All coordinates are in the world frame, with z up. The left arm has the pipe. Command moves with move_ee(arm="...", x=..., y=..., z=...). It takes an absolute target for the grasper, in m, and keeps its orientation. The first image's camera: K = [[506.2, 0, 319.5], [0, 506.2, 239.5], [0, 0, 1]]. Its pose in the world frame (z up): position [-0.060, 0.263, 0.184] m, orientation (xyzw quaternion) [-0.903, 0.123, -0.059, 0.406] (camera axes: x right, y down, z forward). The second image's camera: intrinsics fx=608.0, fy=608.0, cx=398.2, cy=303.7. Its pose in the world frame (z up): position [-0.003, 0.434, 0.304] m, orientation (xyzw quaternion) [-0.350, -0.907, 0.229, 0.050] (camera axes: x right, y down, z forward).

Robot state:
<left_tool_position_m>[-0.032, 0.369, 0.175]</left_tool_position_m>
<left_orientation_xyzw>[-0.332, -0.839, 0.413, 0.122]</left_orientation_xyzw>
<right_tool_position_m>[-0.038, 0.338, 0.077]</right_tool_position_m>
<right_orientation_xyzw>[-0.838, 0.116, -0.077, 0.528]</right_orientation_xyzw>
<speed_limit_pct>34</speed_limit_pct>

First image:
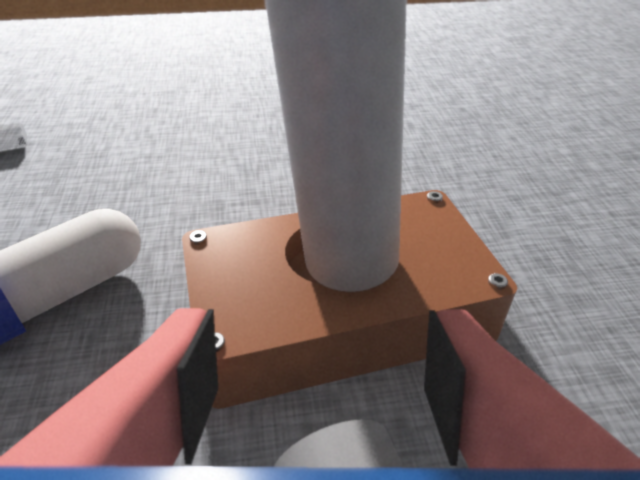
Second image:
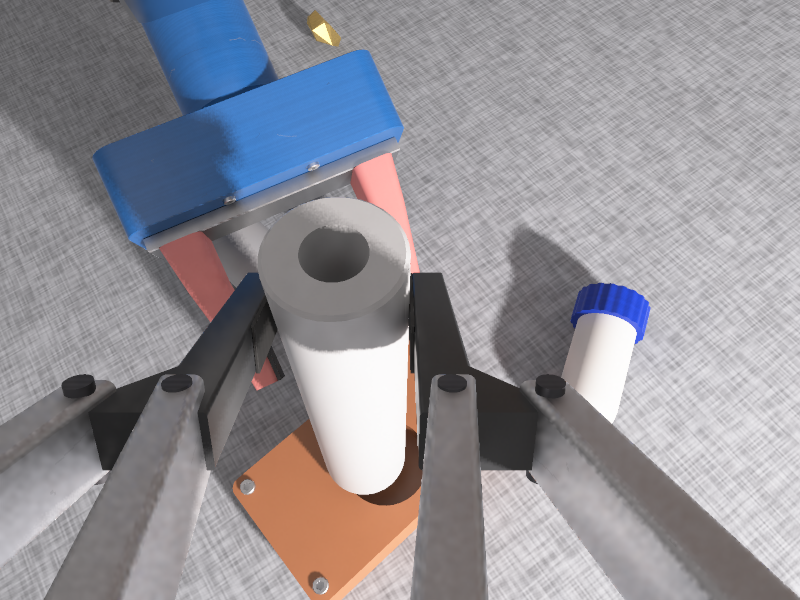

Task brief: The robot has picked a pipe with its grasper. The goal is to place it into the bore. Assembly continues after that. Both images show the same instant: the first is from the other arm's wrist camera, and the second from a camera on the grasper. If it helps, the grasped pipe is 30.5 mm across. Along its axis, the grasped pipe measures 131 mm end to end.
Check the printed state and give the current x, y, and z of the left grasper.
[-0.032, 0.369, 0.175]
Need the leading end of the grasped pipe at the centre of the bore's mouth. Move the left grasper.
move_ee(arm="left", x=-0.036, y=0.376, z=0.172)
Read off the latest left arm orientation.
[-0.332, -0.839, 0.413, 0.122]
